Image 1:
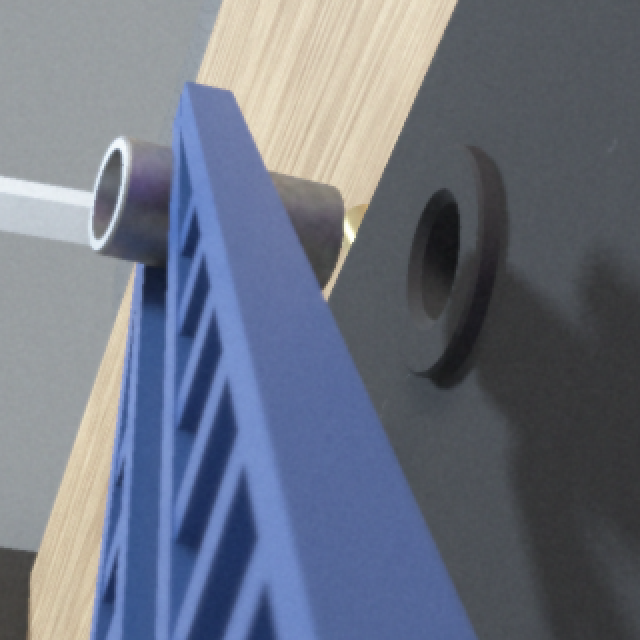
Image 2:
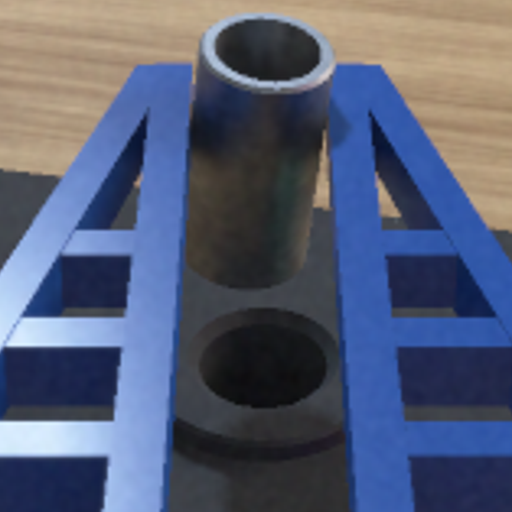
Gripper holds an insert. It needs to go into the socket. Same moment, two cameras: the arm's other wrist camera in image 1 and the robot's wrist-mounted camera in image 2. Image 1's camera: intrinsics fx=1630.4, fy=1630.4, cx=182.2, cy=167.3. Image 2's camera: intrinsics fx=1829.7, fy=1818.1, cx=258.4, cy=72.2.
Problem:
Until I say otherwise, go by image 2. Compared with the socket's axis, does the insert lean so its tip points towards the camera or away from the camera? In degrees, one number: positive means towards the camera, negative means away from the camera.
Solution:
-4
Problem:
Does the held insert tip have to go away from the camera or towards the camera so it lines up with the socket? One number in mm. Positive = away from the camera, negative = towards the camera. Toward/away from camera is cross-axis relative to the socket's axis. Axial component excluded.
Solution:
-2.5
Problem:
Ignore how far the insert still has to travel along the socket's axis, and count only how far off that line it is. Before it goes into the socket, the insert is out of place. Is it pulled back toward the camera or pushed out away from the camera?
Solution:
Pushed out
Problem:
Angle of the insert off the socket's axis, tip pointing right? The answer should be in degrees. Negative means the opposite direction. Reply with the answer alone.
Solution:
-6
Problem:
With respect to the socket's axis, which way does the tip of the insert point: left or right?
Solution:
Left
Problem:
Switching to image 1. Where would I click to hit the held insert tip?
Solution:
[319, 242]
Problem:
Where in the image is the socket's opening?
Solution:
[432, 259]
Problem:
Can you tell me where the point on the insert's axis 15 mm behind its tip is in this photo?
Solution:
[162, 206]
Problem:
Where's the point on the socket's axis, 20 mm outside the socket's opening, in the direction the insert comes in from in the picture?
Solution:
[215, 221]
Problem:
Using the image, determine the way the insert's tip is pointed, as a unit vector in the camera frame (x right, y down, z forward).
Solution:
[0.93, 0.22, 0.29]
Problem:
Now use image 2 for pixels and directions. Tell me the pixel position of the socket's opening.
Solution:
[263, 356]
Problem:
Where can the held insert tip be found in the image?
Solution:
[243, 246]
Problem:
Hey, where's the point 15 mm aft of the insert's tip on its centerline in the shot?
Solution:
[261, 102]
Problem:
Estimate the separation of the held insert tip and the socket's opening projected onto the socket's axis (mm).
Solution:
9.7
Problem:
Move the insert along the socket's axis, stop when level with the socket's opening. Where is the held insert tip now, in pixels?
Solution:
[243, 337]
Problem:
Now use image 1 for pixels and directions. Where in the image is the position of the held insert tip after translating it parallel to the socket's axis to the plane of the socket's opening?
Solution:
[421, 260]
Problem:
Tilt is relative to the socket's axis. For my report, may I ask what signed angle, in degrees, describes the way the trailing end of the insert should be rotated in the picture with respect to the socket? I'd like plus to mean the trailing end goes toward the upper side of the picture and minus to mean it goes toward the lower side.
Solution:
-3°
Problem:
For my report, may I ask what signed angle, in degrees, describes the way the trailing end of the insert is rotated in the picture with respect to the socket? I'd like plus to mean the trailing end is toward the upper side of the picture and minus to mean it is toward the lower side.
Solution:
+3°
